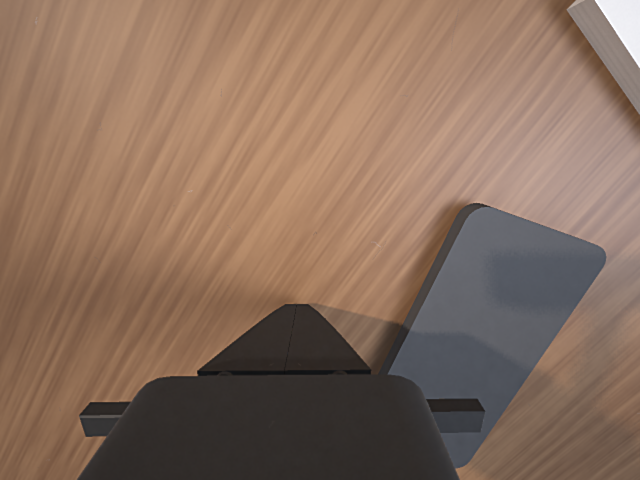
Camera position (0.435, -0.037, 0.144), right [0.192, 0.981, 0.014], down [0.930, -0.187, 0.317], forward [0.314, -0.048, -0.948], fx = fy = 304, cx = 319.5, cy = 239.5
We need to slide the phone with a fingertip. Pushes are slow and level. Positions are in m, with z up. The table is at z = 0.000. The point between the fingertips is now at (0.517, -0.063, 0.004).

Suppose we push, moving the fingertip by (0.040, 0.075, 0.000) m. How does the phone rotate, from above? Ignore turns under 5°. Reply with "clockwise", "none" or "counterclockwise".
none
